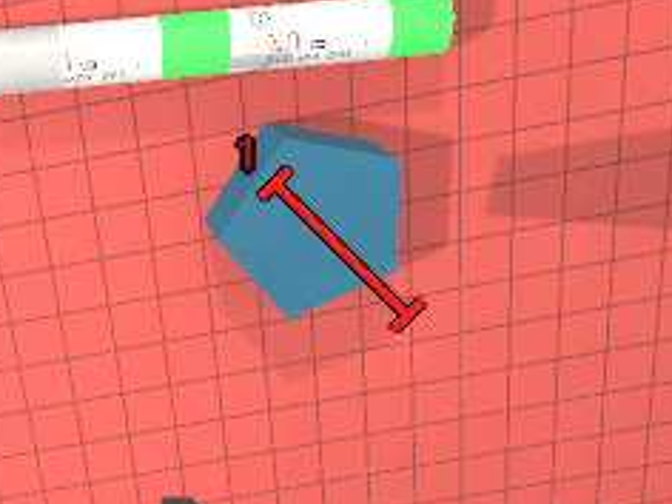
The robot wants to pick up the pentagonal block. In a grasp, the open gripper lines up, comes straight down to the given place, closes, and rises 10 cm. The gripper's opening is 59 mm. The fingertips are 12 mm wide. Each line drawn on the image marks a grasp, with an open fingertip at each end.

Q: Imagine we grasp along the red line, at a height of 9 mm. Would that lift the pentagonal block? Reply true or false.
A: false
